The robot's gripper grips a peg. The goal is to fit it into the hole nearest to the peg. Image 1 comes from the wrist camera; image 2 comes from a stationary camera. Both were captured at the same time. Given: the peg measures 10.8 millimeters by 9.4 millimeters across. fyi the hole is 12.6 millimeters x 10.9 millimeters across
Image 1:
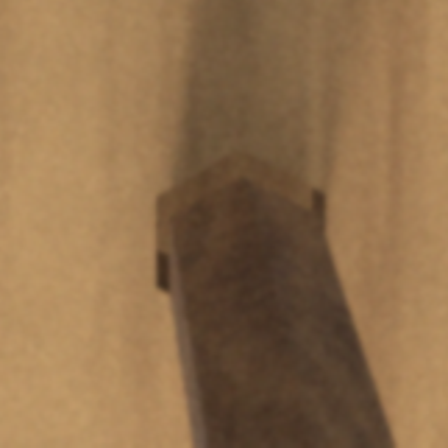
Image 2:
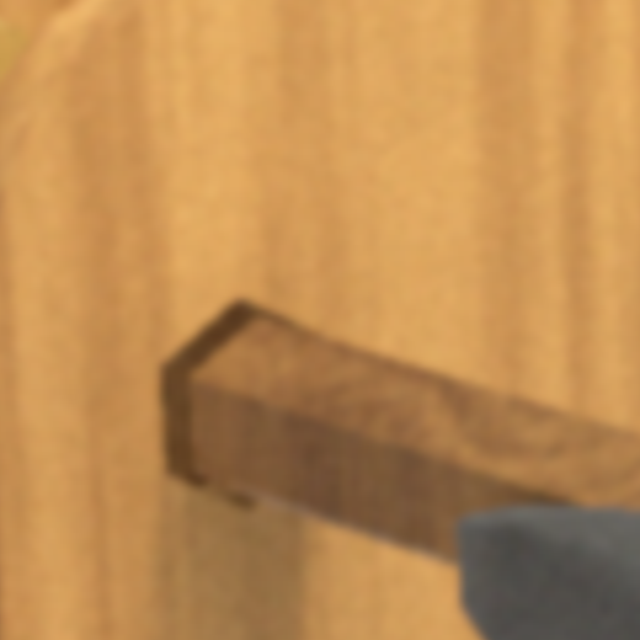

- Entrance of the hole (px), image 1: [240, 240]
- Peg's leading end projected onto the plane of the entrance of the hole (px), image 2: [244, 404]
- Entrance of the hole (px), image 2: [243, 404]
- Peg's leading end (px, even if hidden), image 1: [242, 251]
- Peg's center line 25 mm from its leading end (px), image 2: [502, 488]
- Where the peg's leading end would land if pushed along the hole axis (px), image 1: [240, 240]
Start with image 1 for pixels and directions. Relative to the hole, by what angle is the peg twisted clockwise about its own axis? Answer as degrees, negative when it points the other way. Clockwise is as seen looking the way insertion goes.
0
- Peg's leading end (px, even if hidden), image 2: [257, 408]
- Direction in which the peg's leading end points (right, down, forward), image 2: [-0.51, -0.22, 0.83]
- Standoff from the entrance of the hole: 0.001 m
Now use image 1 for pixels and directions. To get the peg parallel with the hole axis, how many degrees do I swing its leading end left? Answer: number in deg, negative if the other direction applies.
0
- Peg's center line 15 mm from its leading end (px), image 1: [273, 379]
